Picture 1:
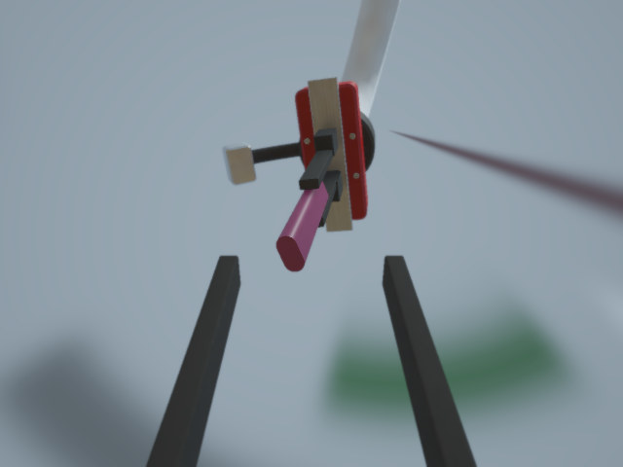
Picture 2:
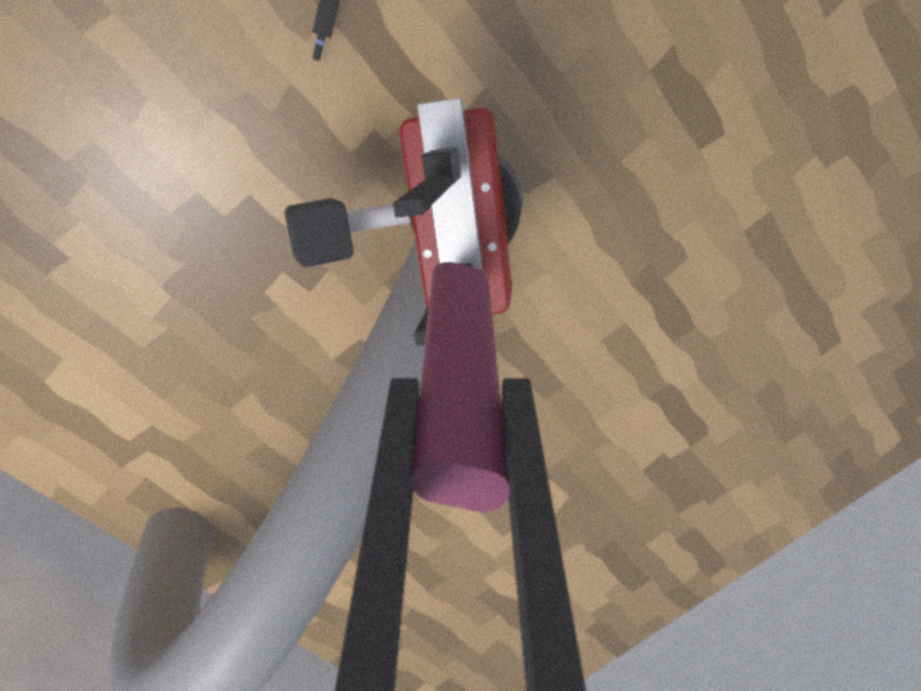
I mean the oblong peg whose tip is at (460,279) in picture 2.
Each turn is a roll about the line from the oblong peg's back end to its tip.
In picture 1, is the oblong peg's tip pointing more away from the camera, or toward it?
toward
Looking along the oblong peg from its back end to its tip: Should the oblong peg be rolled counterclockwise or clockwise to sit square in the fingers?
counterclockwise
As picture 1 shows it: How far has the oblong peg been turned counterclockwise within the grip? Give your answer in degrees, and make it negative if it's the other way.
15
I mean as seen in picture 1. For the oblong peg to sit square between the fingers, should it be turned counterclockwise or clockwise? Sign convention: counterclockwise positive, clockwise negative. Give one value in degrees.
-15
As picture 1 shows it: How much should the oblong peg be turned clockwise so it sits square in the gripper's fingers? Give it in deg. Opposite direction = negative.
15
